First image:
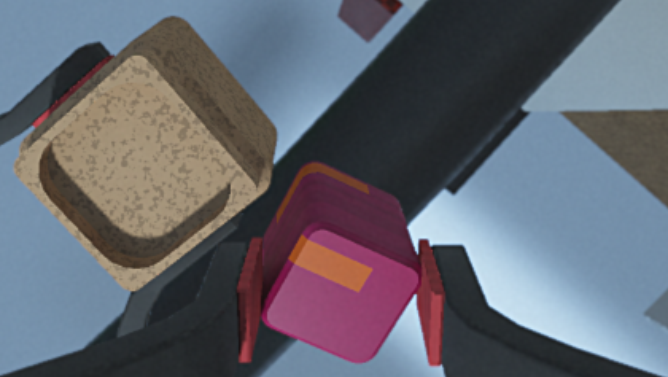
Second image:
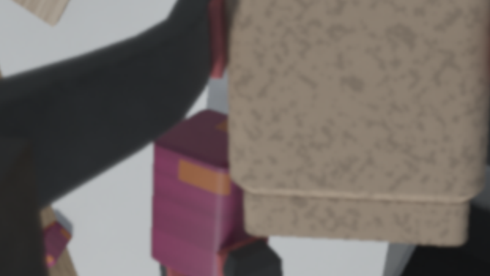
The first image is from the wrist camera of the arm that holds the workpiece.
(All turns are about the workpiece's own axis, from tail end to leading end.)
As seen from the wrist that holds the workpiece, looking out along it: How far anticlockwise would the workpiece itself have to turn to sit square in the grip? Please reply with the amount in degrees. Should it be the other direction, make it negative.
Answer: 28
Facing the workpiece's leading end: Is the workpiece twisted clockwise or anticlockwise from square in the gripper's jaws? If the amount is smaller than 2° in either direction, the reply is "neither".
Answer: anticlockwise
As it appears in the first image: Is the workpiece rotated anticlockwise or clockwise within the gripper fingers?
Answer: clockwise
